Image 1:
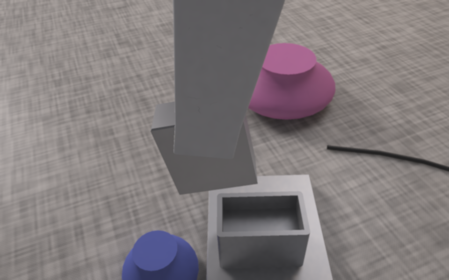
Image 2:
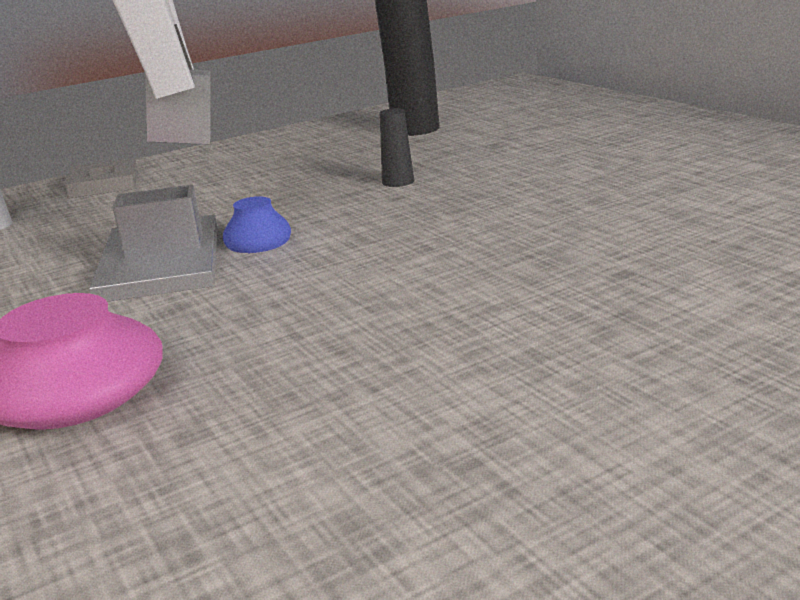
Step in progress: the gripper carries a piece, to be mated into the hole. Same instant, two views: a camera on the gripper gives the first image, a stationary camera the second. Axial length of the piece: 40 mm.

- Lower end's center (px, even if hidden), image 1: (218, 176)
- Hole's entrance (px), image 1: (261, 212)
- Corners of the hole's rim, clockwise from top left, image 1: (222, 197), (297, 195), (304, 229), (222, 232)
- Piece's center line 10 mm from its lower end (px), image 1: (213, 161)
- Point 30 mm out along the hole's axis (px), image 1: (263, 173)
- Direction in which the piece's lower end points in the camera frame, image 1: [0.20, 0.72, 0.66]
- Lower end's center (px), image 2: (179, 140)
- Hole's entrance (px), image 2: (153, 195)
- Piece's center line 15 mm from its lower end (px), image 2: (179, 114)
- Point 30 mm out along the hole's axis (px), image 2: (143, 146)
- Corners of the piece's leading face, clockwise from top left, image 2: (150, 135), (209, 138), (208, 144), (148, 142)
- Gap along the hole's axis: 30.9 mm
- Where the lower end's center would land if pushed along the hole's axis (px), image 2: (189, 190)
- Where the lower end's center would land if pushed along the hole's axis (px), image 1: (221, 216)
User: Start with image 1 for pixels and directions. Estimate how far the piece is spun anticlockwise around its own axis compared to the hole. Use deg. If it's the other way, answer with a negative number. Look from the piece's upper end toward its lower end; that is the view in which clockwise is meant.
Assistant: 0
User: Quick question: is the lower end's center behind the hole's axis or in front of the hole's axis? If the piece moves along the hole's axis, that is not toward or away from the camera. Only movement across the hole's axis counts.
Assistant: In front
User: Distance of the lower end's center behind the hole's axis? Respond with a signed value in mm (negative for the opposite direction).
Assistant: -2.4
